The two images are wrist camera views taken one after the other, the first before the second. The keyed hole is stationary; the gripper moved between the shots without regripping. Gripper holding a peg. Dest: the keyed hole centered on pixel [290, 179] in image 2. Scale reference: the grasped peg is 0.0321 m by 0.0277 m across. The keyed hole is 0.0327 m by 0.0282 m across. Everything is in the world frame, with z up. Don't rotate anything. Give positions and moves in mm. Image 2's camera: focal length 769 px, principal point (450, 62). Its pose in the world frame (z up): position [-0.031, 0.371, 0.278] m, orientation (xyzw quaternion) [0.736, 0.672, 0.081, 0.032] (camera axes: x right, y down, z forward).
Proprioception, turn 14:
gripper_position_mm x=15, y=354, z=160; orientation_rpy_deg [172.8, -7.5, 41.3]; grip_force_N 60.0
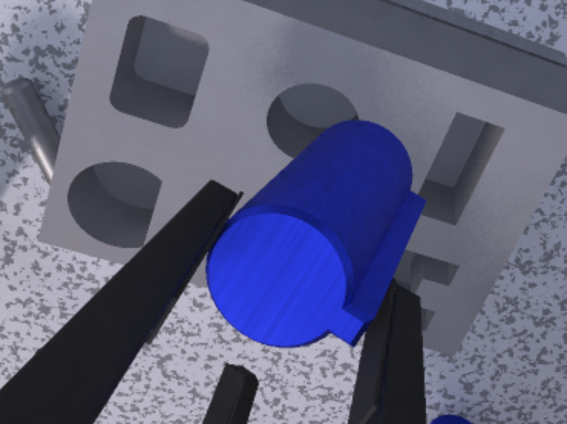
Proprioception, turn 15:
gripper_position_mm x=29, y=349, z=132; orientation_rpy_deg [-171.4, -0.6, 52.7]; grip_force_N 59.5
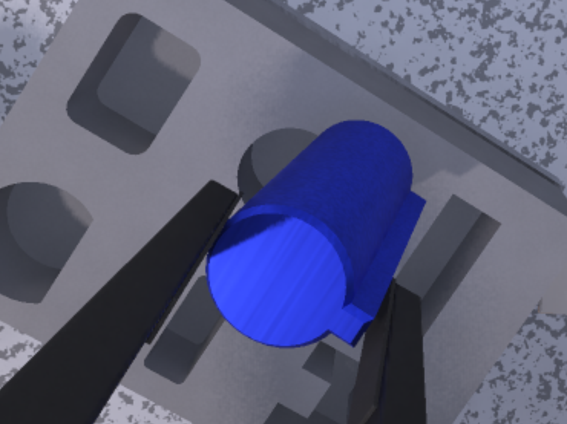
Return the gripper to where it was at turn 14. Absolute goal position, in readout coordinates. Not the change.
x=15, y=354, z=160
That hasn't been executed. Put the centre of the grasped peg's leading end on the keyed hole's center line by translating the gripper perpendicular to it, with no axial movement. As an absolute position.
x=32, y=330, z=132
